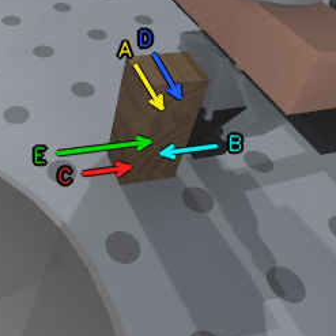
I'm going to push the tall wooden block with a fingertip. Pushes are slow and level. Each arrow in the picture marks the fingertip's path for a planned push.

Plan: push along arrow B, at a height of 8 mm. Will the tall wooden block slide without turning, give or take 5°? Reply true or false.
true
